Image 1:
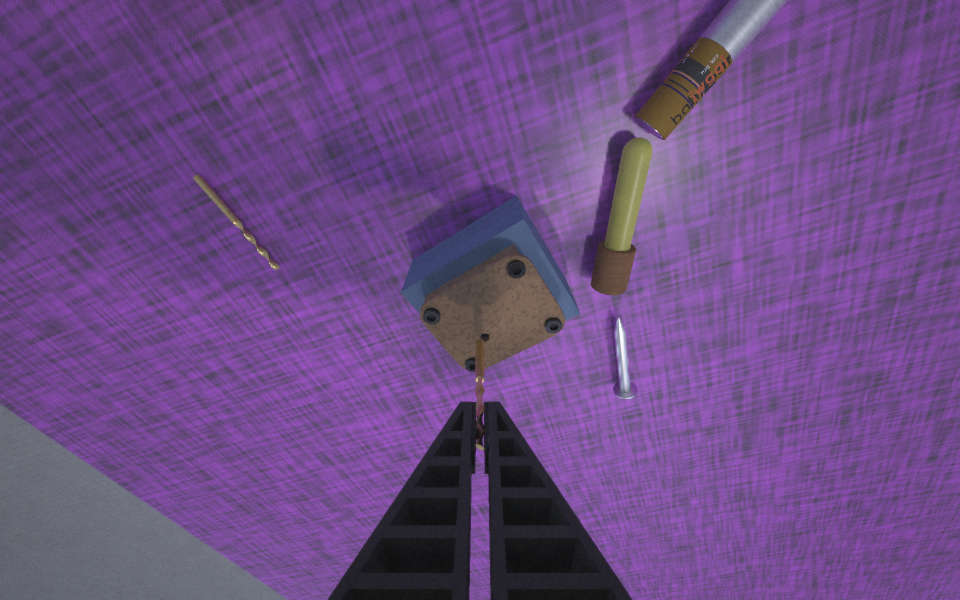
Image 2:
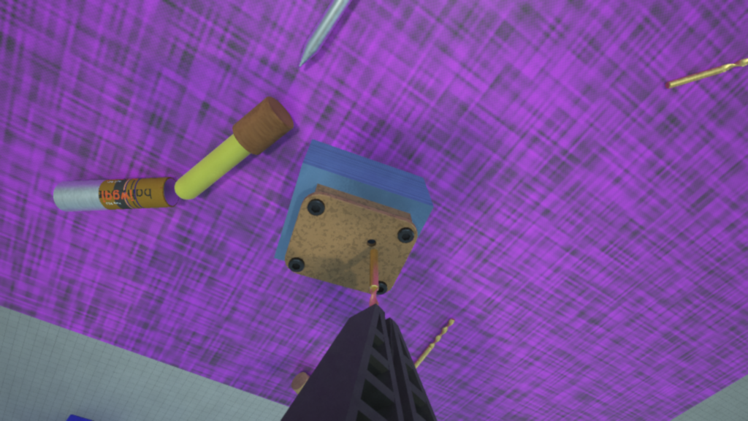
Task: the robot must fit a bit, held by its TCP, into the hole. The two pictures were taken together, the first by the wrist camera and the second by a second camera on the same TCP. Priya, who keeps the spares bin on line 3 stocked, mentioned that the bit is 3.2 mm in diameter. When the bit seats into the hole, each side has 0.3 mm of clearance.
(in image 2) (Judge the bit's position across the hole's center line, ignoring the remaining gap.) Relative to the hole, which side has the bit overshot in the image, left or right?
Right
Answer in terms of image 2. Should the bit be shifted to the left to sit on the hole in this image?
Yes
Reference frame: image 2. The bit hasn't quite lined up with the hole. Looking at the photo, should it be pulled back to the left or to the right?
It should be pulled back to the left.
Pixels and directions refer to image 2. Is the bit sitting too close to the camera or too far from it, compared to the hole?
Too far
